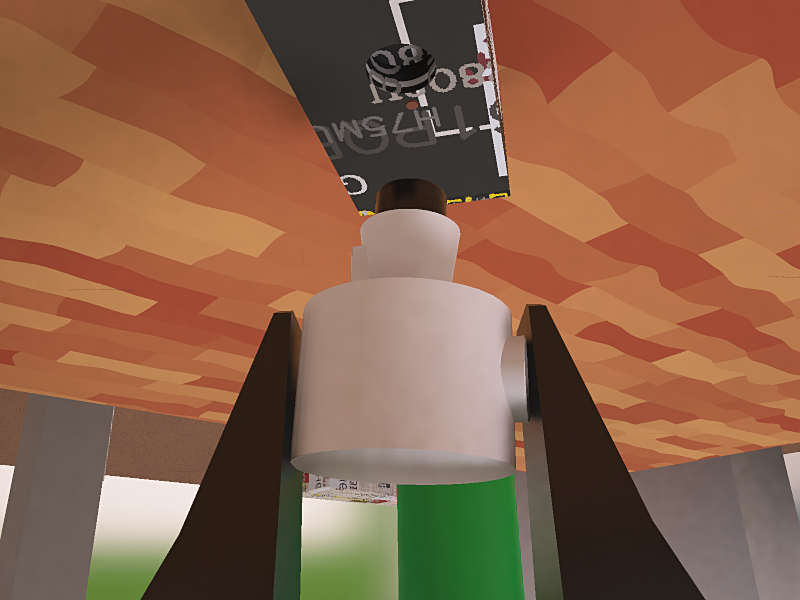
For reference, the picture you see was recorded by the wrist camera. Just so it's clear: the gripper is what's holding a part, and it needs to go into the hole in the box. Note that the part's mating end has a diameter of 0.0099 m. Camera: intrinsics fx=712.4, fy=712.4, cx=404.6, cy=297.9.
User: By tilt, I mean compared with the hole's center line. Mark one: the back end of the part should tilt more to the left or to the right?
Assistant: right
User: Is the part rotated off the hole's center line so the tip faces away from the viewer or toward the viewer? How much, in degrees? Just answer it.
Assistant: Toward, 2°
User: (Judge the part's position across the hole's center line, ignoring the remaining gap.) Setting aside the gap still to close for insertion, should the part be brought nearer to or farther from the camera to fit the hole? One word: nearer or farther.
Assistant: farther
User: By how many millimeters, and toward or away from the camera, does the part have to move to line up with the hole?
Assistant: 2.2 mm away from the camera.
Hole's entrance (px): [401, 69]
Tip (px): [411, 196]
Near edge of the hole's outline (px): [400, 43]
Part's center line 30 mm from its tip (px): [404, 407]
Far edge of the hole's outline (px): [401, 93]
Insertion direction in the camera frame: [-0.02, -0.91, 0.41]
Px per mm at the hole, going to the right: 6.4
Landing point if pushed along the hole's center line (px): [407, 59]
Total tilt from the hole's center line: 4°
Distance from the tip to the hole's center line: 0.24 cm
